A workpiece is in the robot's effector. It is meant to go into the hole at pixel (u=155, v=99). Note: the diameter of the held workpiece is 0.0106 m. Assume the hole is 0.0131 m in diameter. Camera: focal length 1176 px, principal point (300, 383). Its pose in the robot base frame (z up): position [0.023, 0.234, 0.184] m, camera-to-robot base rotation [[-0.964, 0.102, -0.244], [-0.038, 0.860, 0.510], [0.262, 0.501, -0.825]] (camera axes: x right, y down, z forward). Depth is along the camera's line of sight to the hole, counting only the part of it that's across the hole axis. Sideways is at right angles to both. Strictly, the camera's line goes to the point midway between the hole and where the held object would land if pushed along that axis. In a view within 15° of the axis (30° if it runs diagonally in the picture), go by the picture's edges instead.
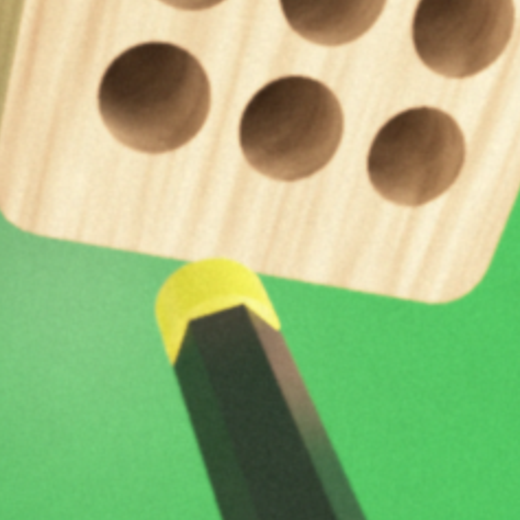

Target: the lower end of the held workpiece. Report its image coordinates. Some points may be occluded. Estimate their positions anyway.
(207, 299)

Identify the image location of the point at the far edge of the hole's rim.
(178, 148)

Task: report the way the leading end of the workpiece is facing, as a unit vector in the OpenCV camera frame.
[-0.27, -0.60, 0.76]

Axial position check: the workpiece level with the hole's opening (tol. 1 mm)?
no

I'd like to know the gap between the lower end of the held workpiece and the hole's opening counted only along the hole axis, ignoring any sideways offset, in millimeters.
27.8 mm

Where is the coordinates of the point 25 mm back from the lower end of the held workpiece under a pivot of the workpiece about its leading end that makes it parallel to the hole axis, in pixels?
(268, 435)

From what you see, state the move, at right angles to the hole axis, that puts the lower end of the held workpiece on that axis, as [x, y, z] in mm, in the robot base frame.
[0.4, -11.6, 0.0]

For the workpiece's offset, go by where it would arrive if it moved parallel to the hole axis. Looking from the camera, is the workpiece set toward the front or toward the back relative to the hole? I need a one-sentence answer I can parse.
It is set toward the back.

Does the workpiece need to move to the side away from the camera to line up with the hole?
No

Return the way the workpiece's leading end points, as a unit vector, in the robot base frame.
[0.01, -0.12, -0.99]

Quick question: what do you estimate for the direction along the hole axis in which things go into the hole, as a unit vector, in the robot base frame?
[0.00, 0.00, -1.00]

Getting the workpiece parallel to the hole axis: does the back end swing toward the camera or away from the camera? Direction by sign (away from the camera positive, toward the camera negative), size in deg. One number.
-6
